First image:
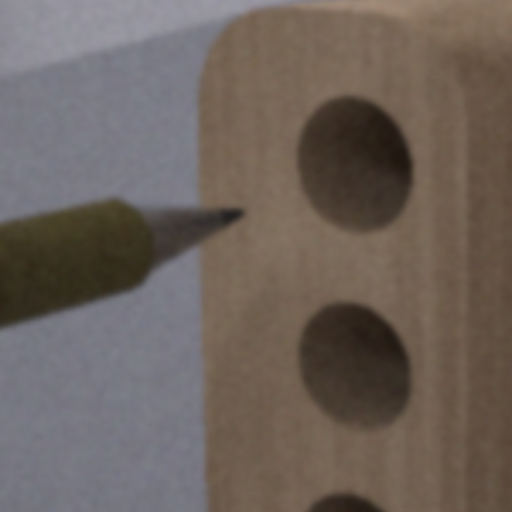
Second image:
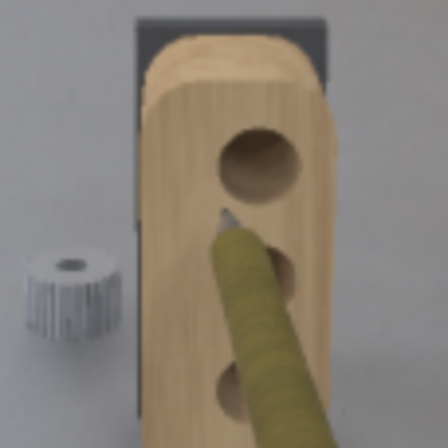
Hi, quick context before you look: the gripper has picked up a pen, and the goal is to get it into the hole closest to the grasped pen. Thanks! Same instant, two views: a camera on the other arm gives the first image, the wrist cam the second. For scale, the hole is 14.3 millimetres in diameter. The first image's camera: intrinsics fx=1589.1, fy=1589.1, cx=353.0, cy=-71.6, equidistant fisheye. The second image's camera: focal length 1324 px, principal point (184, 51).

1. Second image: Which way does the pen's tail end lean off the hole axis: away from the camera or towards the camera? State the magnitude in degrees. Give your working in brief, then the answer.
If it were straight, the pen would be seen about 22° from end-on
It's seen about 21° from end-on
Its tail end leans 22 - 21 = 1° towards the camera, so its leading end points away from the camera
=> towards, 1°
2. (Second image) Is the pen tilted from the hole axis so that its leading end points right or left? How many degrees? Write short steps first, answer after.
Leading end at (224, 210)
50 mm back along its center line: (264, 341)
If it were straight, that would be at (239, 353)
The difference has a component of 26.9 px right
At about 7.71 px/mm, that's 26.9 / 7.71 = 3.5 mm
Its tail end leans asin(3.5 / 50) = 4° that way, so its leading end points left
=> left, 4°
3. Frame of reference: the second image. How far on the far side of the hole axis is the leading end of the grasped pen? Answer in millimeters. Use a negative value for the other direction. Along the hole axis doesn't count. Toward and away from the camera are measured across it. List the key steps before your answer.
The second image: leading end at (224, 210), hole at (258, 167)
The first image: leading end at (241, 212), hole at (353, 165)
Let g be the gap along the axis, d the offset away from the second image's camera, and s the offset to the right in the second image
s ≈ -6.8 mm
In the second image it looks 6.0 mm out along the axis: 0.34 g + 0.94 d + 0.04 s = 6.0
In the first image it looks 11.9 mm out along the axis: 0.59 g + 0.15 d - 0.79 s = 11.9
Solving: g = 10.3 mm, d = 2.9 mm
=> 2.9
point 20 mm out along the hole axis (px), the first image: (227, 199)
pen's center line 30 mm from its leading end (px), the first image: (36, 266)
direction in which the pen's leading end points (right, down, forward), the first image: [0.52, -0.01, 0.86]
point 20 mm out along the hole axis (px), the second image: (266, 210)
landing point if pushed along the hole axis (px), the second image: (222, 188)
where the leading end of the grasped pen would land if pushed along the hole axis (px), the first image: (303, 195)
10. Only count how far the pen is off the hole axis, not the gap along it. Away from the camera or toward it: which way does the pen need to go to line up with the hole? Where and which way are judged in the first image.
toward
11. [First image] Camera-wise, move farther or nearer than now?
Nearer
